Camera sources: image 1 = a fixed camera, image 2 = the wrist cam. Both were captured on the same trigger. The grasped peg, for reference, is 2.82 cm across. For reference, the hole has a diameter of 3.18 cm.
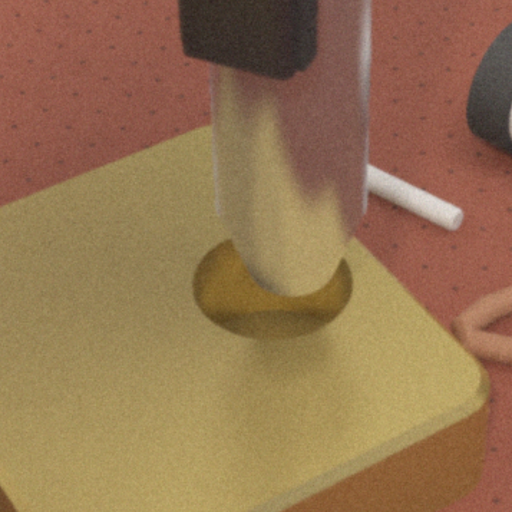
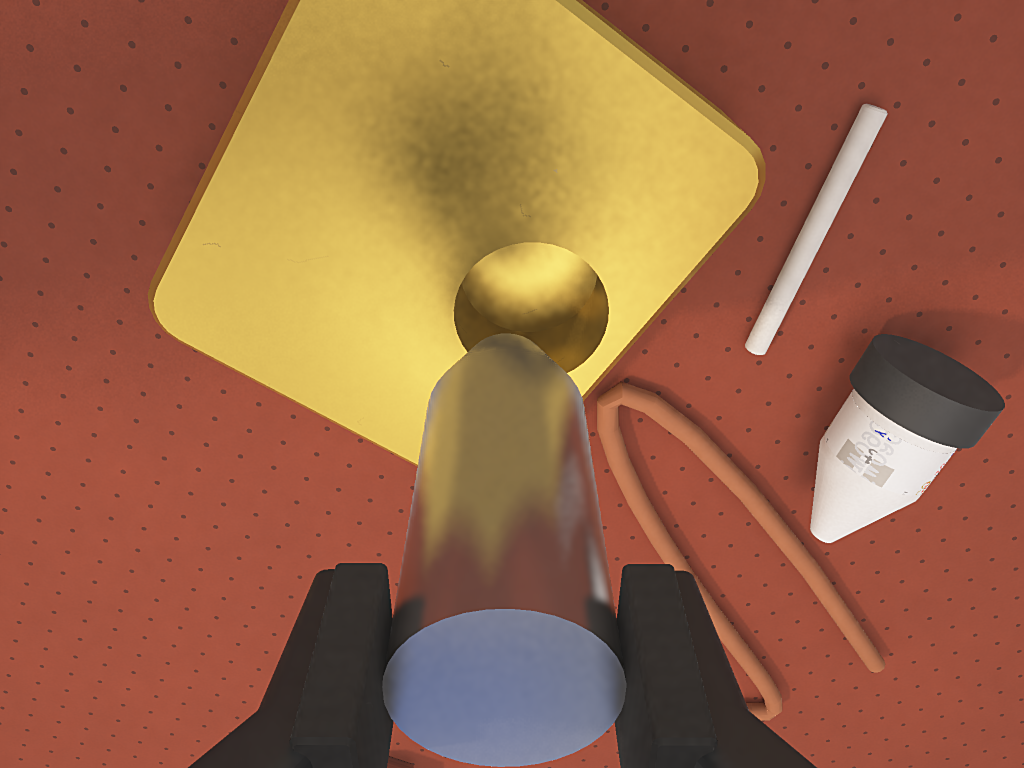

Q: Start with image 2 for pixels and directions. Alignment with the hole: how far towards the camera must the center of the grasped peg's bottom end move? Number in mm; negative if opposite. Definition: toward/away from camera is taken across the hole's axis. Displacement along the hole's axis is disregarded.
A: +6.2
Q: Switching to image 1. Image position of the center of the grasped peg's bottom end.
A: (291, 266)
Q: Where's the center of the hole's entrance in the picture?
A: (272, 282)
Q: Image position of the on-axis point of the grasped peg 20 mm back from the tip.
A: (291, 186)
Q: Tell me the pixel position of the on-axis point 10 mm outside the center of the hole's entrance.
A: (271, 245)
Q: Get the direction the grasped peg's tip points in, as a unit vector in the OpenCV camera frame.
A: [0.01, 0.79, 0.62]
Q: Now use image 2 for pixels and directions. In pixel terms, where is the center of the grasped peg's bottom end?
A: (506, 369)
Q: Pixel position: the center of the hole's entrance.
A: (531, 315)
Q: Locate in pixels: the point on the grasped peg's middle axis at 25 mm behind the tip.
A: (505, 445)
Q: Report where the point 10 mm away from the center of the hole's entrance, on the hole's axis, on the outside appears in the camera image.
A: (532, 338)
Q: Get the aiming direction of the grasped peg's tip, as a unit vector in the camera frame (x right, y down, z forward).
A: [-0.01, -0.52, 0.86]
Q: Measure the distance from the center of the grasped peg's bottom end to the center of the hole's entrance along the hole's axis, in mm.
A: 11.0
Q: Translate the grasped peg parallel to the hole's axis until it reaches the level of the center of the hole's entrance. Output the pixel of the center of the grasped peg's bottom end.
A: (506, 342)
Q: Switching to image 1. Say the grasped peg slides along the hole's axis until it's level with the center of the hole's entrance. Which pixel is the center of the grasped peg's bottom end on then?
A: (292, 308)
